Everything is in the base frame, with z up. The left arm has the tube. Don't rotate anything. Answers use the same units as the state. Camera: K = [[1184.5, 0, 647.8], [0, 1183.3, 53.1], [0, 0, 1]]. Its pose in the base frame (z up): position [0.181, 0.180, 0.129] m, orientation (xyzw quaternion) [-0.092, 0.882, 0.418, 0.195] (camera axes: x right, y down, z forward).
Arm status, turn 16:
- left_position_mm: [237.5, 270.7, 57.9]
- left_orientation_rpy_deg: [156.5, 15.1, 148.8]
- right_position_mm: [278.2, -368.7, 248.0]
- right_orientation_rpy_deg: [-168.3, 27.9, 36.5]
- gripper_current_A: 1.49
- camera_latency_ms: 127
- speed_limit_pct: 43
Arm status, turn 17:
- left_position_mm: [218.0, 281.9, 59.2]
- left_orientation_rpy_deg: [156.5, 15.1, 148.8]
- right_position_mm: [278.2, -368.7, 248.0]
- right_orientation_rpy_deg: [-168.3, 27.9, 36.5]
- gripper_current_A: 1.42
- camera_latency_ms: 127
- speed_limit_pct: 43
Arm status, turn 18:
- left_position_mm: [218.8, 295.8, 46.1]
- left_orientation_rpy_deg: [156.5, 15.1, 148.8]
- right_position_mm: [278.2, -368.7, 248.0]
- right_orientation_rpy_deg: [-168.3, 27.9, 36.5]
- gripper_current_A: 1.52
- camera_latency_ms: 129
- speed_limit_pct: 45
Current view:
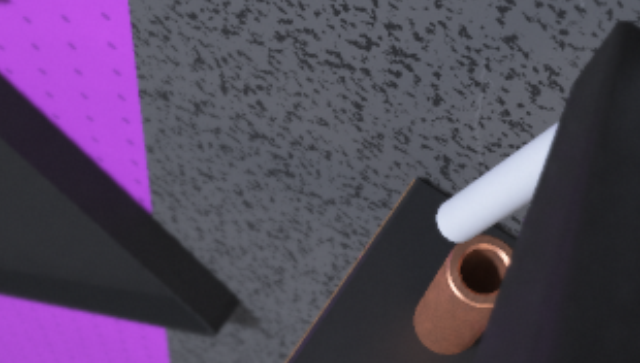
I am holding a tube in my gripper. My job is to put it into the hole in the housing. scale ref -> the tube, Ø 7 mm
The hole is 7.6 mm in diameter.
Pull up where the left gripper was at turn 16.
[237.5, 270.7, 57.9]

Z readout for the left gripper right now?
46.1

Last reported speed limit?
45%
